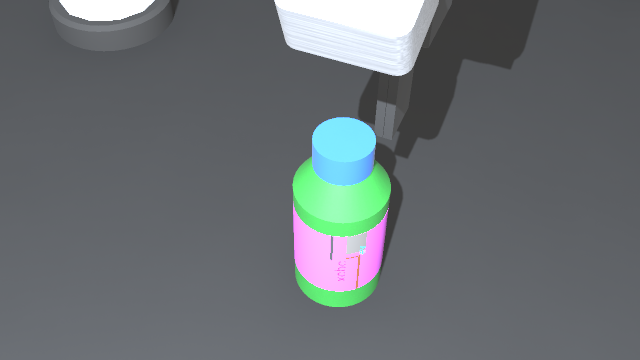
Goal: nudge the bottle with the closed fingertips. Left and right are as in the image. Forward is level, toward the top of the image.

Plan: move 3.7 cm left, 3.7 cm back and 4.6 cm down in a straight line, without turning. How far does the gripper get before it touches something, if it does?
About 0.4 cm
